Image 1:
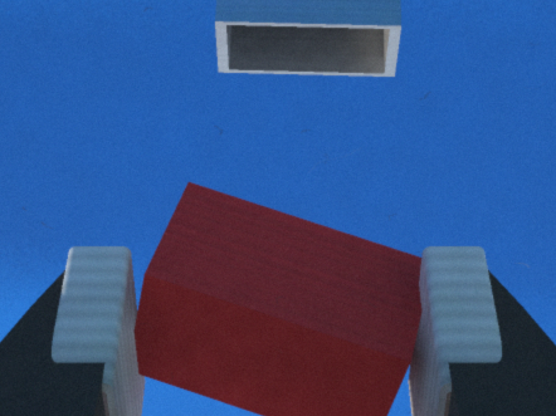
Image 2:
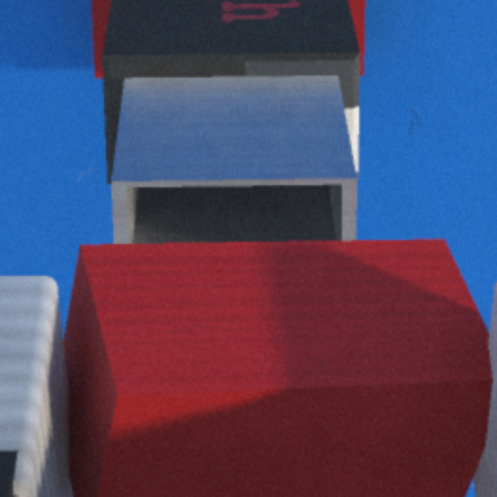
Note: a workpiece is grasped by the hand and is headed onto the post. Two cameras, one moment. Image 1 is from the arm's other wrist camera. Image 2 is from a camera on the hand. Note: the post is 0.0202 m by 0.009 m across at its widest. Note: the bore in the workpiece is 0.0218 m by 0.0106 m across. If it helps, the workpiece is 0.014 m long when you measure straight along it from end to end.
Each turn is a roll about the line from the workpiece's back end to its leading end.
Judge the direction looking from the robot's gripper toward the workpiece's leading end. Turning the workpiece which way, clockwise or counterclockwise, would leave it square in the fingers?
counterclockwise
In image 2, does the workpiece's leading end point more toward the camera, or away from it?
away
